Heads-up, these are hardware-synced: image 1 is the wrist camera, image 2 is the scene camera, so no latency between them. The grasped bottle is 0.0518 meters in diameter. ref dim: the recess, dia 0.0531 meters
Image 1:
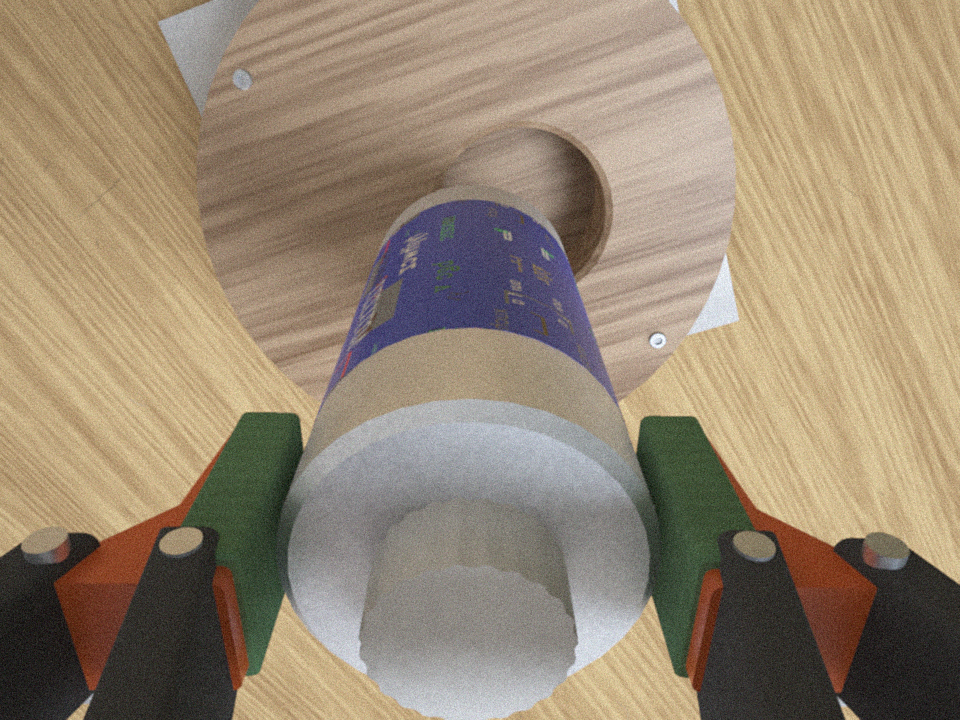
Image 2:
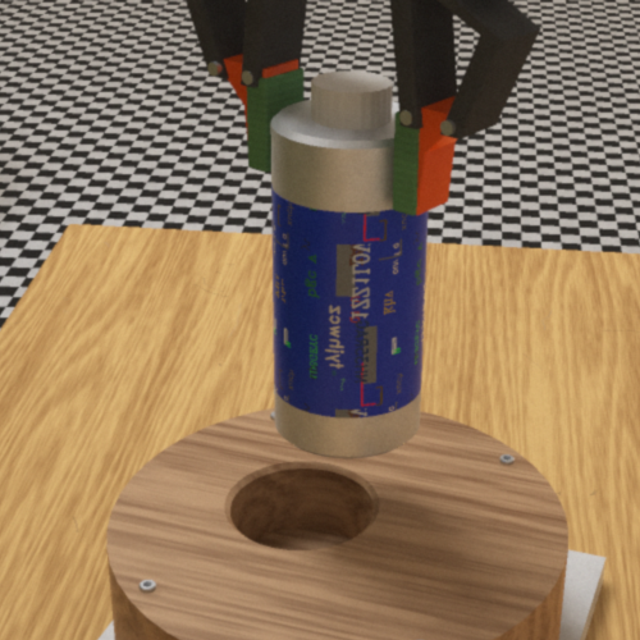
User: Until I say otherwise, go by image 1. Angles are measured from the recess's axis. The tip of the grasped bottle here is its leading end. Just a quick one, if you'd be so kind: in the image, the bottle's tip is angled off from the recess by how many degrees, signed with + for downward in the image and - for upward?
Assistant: -2°
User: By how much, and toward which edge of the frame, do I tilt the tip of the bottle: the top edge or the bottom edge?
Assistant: 2° toward the bottom edge
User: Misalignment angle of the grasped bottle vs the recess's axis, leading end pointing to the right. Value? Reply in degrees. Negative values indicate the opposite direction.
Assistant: -2
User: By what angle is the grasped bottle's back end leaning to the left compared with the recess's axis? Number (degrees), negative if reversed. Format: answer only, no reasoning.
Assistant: -2
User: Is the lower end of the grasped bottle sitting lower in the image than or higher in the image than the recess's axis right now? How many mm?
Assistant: 8 mm lower
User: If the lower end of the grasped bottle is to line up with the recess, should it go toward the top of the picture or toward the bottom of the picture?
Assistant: up
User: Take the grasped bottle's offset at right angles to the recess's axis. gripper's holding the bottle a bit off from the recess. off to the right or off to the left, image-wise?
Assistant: to the left
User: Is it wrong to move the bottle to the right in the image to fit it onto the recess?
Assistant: No
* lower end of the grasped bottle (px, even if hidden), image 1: (472, 278)
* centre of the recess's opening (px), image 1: (520, 216)
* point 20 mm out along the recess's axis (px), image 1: (523, 233)
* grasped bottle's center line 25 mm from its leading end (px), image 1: (471, 314)
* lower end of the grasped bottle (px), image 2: (347, 424)
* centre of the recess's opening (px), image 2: (302, 503)
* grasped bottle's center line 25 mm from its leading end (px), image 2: (348, 362)
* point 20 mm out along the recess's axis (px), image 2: (302, 458)
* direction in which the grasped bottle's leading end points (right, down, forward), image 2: [-0.04, 0.90, 0.44]
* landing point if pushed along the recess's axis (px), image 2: (346, 506)
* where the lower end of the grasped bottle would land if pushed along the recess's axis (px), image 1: (475, 243)
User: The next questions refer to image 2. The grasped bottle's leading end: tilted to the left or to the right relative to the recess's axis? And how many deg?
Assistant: 0 deg
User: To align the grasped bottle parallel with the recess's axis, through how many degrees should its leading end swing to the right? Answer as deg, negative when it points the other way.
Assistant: 0
